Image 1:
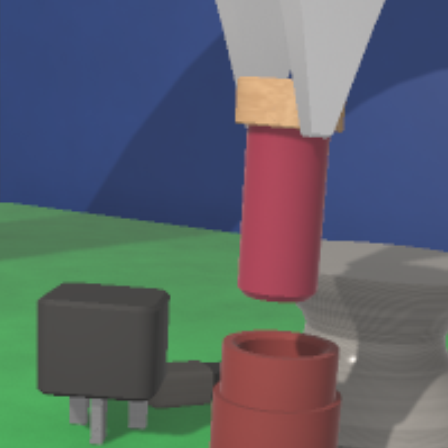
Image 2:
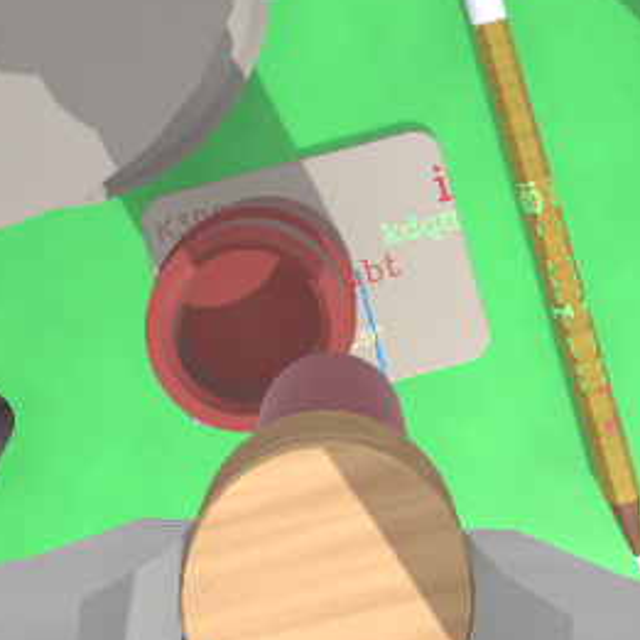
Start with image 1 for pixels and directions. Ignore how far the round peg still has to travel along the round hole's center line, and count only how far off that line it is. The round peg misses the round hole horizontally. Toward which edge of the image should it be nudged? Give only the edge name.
right
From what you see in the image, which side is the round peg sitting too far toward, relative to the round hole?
The left
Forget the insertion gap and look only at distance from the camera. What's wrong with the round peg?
Too close to the camera.
